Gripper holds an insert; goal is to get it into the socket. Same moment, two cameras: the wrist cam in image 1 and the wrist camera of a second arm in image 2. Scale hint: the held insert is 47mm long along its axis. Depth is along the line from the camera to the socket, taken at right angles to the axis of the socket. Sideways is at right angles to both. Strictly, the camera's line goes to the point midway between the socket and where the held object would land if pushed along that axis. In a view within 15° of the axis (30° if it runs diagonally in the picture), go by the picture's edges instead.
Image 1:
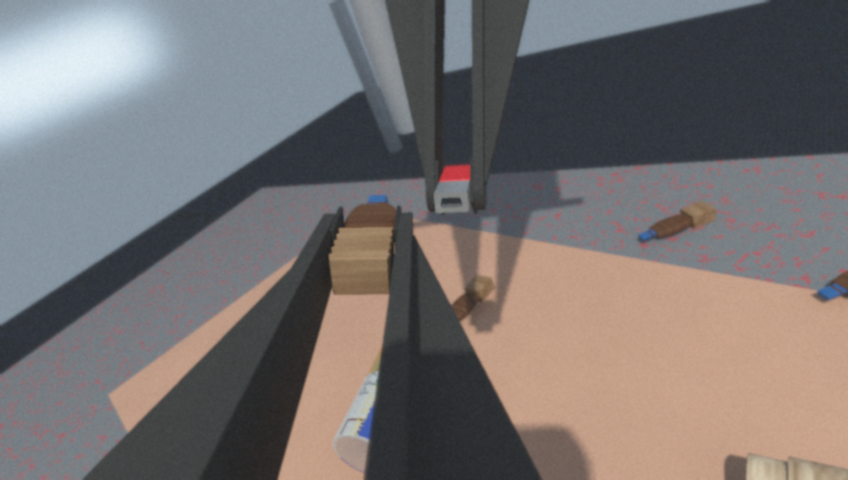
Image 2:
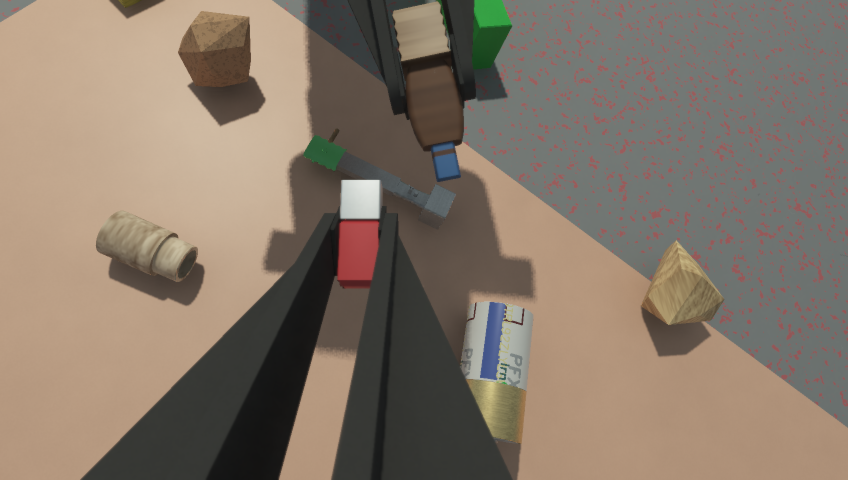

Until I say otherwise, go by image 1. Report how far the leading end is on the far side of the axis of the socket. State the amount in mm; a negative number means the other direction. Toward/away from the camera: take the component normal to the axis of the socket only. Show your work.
Image 1: leading end at (378, 198), socket at (451, 202)
Image 2: leading end at (448, 178), socket at (362, 184)
Let g be the gap along the axis, d the offset away from image 1's camera, and s the offset to the right in image 1
s ≈ -20.0 mm
In image 1 it looks 5.4 mm out along the axis: 0.39 g + 0.9 d + 0.16 s = 5.4
In image 2 it looks 2.4 mm out along the axis: 0.94 g - 0.27 d - 0.21 s = 2.4
Solving: g = 0.7 mm, d = 9.2 mm
Answer: 9.2

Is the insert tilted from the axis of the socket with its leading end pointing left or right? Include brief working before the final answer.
Leading end at (378, 198)
30 mm back along its center line: (368, 242)
If it were straight, that would be at (348, 244)
The difference has a component of 17.4 px right
At about 4.07 px/mm, that's 17.4 / 4.07 = 4.3 mm
Its rear end leans asin(4.3 / 30) = 8° that way, so its leading end points left
Answer: Left

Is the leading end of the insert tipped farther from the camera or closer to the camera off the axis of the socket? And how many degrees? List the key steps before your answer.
Leading end at (378, 198)
30 mm back along its center line: (368, 242)
If it were straight, that would be at (348, 244)
The difference has a component of 9.3 px closer to the camera
At about 3.45 px/mm, that's 9.3 / 3.45 = 2.7 mm
Its rear end leans asin(2.7 / 30) = 5° that way, so its leading end points farther from the camera
Answer: Farther, 5°
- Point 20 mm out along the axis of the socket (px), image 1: (442, 231)
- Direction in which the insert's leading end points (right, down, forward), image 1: [0.01, -0.43, 0.90]
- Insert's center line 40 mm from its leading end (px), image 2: (421, 40)
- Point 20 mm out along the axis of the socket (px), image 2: (364, 112)
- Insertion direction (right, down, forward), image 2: [0.00, 0.97, -0.24]
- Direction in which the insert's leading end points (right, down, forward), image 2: [0.17, 0.96, -0.23]
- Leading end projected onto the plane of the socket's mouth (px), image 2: (448, 180)
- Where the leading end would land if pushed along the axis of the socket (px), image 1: (378, 198)
